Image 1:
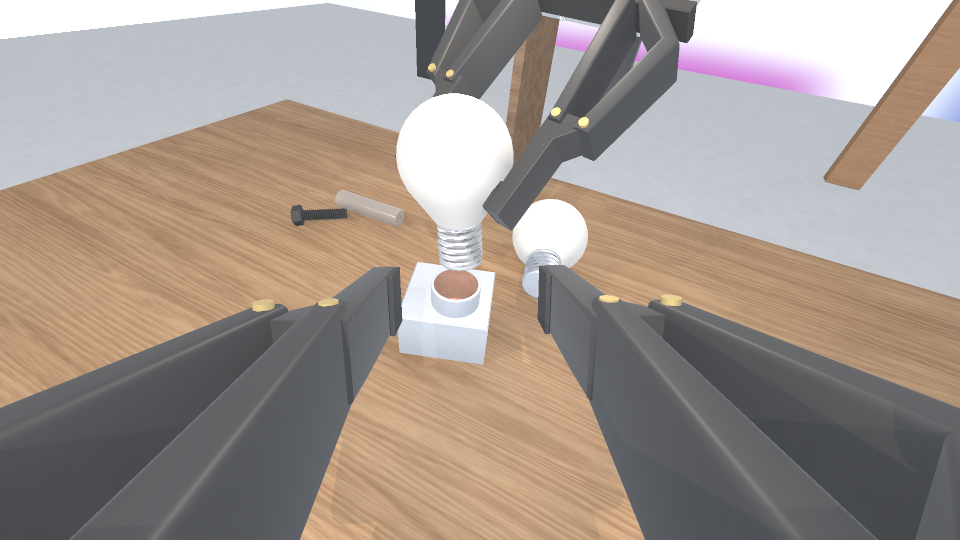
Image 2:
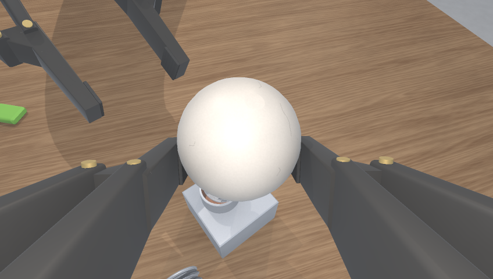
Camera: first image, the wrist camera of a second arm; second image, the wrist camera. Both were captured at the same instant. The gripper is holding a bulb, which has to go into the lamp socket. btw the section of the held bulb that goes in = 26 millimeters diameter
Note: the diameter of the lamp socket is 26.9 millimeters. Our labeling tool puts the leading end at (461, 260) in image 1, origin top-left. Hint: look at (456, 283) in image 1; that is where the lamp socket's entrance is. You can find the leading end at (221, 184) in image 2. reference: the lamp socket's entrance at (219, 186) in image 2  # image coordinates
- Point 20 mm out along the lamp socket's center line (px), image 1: (457, 258)
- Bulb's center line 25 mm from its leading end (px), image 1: (458, 221)
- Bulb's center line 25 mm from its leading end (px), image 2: (227, 169)
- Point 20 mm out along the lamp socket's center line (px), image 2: (217, 173)
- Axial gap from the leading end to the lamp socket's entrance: 0.0135 m
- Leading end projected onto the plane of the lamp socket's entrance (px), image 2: (222, 193)
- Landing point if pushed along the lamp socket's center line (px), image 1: (460, 277)
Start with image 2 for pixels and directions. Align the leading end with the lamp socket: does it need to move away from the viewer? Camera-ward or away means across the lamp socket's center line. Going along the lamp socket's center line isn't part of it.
Yes
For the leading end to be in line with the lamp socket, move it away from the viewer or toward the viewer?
Away
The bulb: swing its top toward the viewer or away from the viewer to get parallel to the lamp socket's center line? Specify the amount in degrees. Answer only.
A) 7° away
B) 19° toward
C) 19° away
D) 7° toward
A
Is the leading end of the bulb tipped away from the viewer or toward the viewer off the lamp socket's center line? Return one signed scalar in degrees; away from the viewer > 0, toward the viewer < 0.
7
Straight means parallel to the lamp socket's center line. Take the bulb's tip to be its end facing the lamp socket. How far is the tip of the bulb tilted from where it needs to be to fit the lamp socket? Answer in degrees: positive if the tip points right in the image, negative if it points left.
-11°
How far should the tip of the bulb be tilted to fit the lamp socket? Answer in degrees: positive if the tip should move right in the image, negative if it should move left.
+11°
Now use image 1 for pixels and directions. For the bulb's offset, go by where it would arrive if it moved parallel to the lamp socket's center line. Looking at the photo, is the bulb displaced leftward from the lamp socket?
No
